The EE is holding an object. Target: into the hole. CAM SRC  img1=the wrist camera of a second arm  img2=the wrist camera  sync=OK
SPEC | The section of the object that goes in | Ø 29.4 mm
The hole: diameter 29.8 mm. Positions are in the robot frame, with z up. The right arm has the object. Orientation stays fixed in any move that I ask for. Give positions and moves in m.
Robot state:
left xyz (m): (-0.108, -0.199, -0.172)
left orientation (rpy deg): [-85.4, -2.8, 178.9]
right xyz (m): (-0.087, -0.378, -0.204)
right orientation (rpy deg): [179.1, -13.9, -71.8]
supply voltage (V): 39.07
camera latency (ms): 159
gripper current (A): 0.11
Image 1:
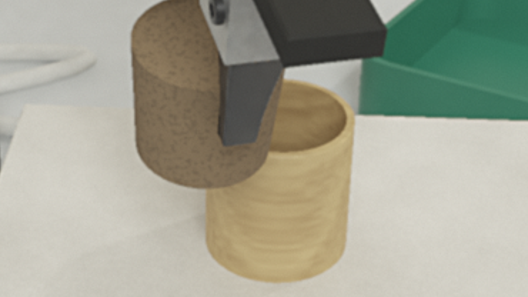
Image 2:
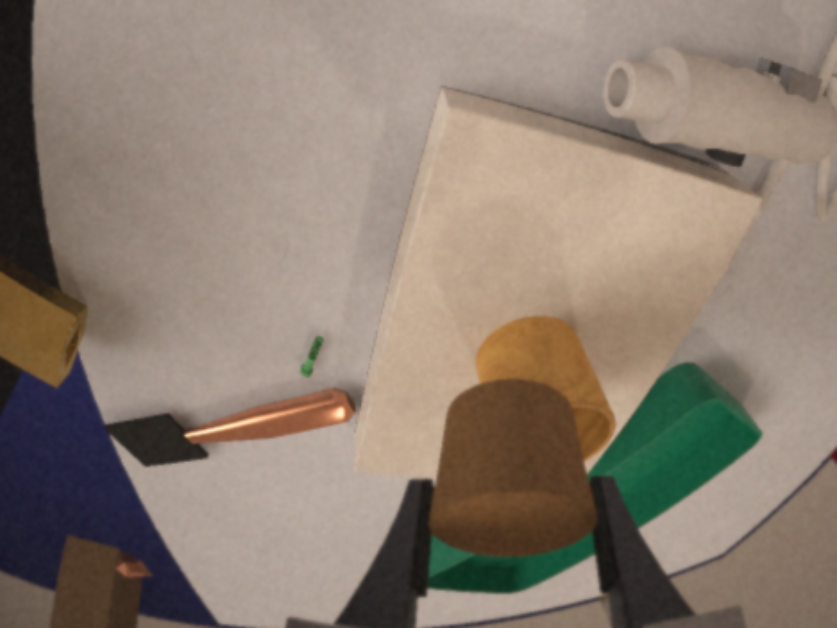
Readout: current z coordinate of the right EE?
-0.204

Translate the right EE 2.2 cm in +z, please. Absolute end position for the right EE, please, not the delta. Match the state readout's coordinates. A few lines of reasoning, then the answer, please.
Now at (-0.087, -0.378, -0.204)
Move by (0.000, 0.000, 0.022)
x: -0.087 + 0.000 = -0.087
y: -0.378 + 0.000 = -0.378
z: -0.204 + 0.022 = -0.182
So: (-0.087, -0.378, -0.182)
